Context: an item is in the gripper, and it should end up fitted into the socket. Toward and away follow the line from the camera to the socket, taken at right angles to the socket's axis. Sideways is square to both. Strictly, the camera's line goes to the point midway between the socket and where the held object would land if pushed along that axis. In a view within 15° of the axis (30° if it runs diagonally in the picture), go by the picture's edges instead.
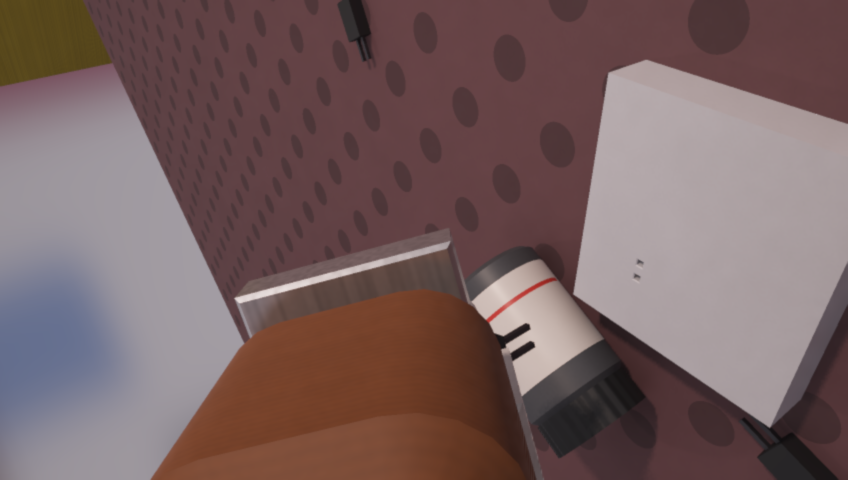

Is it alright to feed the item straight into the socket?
Not yet. Turn the item 24° clockwise, as seen from its tail end. Then push it straight in.
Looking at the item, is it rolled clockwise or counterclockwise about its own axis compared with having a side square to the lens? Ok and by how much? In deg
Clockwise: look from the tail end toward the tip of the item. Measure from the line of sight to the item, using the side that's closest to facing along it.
Clockwise, 31°
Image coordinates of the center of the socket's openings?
(637, 271)
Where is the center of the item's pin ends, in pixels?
(530, 335)
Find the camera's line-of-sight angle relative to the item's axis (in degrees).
57°
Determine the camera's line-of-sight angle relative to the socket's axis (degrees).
46°
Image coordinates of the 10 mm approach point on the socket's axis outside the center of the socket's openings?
(614, 284)
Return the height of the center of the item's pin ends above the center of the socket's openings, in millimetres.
42.6 mm
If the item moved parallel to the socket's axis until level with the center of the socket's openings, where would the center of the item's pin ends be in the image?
(638, 271)
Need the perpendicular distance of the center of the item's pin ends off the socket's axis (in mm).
0.2 mm
